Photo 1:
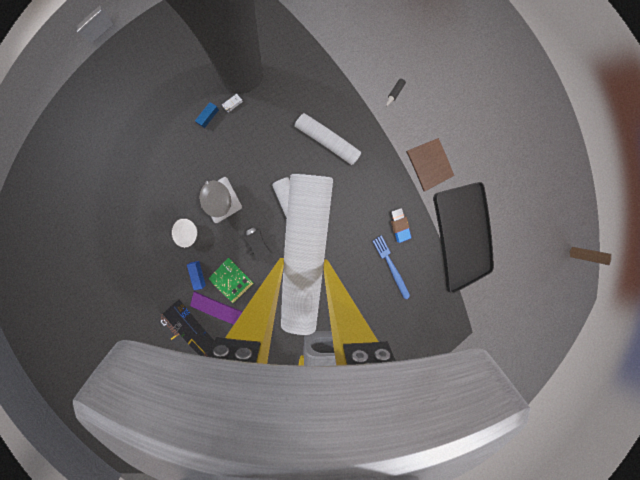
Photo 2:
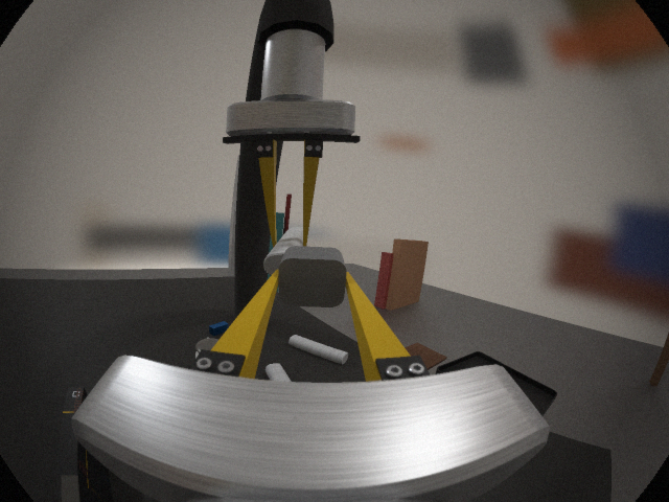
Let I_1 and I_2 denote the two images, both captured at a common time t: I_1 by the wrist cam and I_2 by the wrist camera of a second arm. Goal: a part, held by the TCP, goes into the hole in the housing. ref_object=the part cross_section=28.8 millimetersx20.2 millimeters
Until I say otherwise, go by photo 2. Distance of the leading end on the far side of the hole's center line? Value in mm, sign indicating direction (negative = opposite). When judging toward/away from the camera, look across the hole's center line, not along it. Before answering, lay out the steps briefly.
Photo 2: leading end at (279, 265), hole at (309, 264)
Photo 1: leading end at (298, 327), hole at (327, 344)
Let g be the gap along the axis, d the offset away from photo 2's camera, and s the offset to the right in photo 2
s ≈ -22.9 mm
In photo 2 it looks -2.5 mm out along the axis: 0.37 g - 0.92 d - 0.15 s = -2.5
In photo 1 it looks 10.9 mm out along the axis: 0.74 g + 0.62 d + 0.27 s = 10.9
Solving: g = 13.2 mm, d = 11.8 mm
=> 11.8

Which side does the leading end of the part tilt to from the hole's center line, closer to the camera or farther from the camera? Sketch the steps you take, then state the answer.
Leading end at (279, 265)
50 mm back along its center line: (288, 249)
If it were straight, that would be at (286, 247)
The difference has a component of 1.4 px farther from the camera
At about 0.93 px/mm, that's 1.4 / 0.93 = 1.5 mm
Its rear end leans asin(1.5 / 50) = 2° that way, so its leading end points closer to the camera
=> closer

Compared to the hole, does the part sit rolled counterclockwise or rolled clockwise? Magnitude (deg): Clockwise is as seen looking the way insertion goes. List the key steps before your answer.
Across its leading end, its midline runs from (264, 266) to (294, 263)
Matched to the hole, that would run from (264, 264) to (295, 266)
So it's rolled about 10° clockwise
=> clockwise, 10°

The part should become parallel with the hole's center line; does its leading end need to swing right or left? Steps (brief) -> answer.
Leading end at (279, 265)
50 mm back along its center line: (288, 249)
If it were straight, that would be at (286, 247)
The difference has a component of 2.2 px right
At about 0.98 px/mm, that's 2.2 / 0.98 = 2.2 mm
Its rear end leans asin(2.2 / 50) = 3° that way, so its leading end points left
=> right

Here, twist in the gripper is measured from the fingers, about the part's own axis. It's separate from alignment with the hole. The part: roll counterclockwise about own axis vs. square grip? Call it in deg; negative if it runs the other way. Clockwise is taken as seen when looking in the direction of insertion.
-9
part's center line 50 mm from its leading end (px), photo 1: (302, 273)
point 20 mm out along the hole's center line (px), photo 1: (330, 326)
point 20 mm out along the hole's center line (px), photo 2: (310, 256)
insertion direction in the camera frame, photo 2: [0.06, 0.31, -0.95]
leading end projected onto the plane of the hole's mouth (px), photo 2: (277, 271)
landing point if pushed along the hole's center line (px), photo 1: (298, 339)

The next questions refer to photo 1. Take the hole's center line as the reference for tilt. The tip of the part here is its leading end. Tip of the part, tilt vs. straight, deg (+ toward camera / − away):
2°

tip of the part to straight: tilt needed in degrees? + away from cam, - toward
+2°
